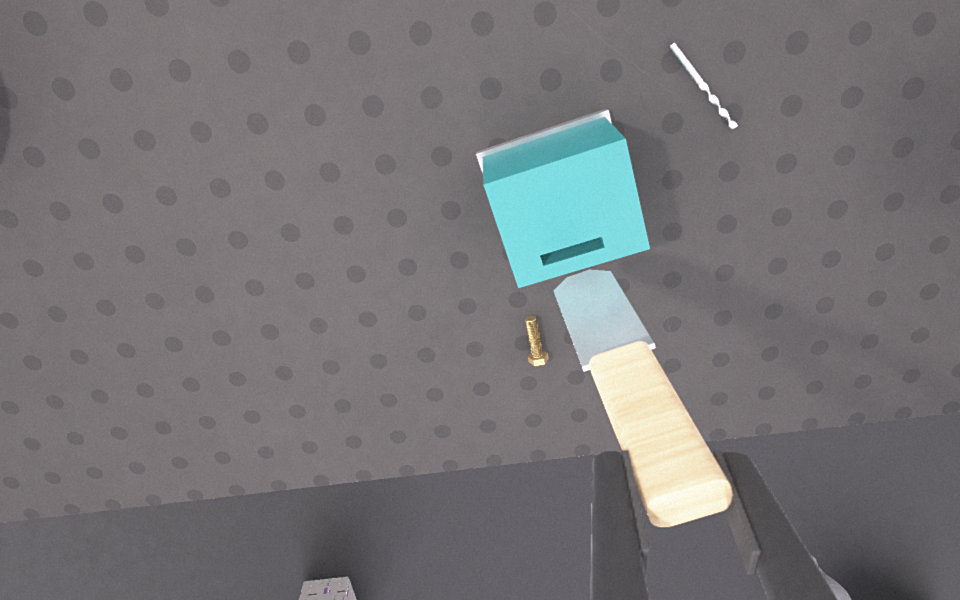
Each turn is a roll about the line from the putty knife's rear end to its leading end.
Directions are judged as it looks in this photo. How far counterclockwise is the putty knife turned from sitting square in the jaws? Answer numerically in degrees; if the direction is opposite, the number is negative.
17.0
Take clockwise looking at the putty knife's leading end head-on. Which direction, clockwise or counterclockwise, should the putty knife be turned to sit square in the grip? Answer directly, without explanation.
Counterclockwise
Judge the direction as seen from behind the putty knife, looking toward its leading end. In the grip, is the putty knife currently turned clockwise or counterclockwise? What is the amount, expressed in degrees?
17.0 degrees counterclockwise
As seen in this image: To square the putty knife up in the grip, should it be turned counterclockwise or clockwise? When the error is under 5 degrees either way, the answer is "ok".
Clockwise
